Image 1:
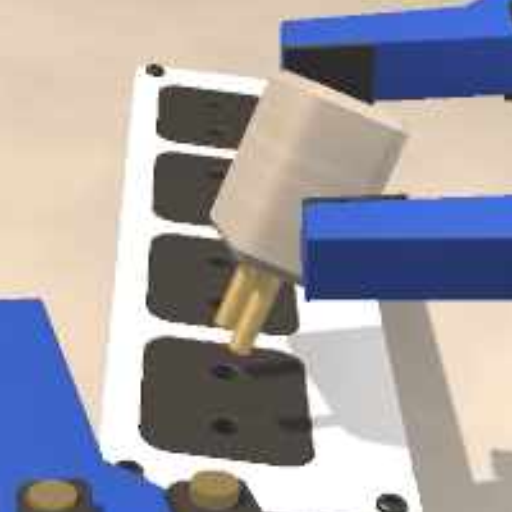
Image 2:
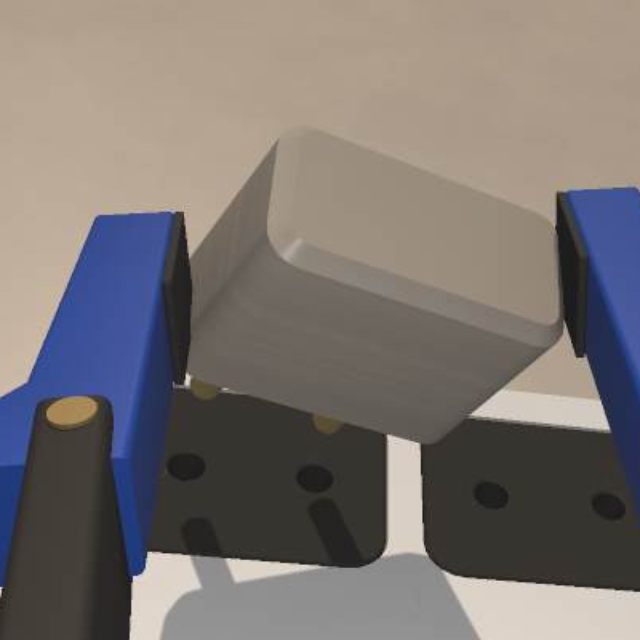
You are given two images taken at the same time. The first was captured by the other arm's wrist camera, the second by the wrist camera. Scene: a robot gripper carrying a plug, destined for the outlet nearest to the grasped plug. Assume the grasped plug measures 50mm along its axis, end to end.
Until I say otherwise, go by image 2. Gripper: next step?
Tilt the plug's back end 19 degrees left and 15 degrees away from the camera, pivoting on its tip. Shift the plug 0.0012 m toward the camera. Then slide it straight in.
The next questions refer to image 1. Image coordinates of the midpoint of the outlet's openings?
(225, 397)
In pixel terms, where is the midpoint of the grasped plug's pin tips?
(229, 339)
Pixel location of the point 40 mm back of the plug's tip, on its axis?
(318, 143)
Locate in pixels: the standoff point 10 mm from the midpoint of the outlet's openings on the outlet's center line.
(233, 353)
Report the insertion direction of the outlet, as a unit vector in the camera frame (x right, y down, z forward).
[-0.10, 0.85, 0.52]
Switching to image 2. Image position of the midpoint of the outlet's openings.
(251, 471)
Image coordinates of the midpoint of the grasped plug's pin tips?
(265, 404)
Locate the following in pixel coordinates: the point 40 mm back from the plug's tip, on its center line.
(394, 269)
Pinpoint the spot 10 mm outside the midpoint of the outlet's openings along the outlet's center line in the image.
(259, 424)
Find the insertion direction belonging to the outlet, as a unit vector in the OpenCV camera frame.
[-0.23, 0.78, 0.58]
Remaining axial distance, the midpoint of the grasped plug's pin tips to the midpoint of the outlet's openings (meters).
0.0128 m
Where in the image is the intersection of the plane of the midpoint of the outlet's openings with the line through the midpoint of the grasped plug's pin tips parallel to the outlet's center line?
(255, 465)
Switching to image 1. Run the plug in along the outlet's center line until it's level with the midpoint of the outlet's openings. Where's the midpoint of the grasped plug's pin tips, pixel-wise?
(219, 395)
